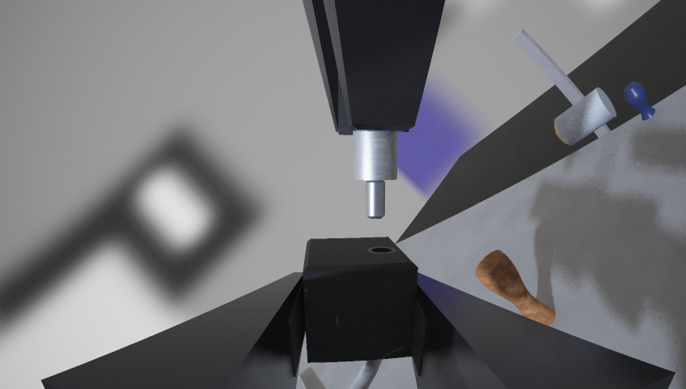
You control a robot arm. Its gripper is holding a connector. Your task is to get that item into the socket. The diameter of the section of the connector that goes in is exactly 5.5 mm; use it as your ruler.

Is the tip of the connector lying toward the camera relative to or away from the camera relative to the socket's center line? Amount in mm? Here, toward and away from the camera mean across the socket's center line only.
0 mm
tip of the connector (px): x=375, y=217
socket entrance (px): x=381, y=250
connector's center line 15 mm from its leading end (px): x=375, y=164
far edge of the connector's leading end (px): x=375, y=216
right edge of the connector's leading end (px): x=382, y=217
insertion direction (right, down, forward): [0.01, 1.00, 0.09]
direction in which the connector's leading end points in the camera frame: [0.01, 1.00, 0.10]
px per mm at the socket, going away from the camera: 0.8
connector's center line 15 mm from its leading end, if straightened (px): x=375, y=164
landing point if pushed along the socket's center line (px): x=375, y=250
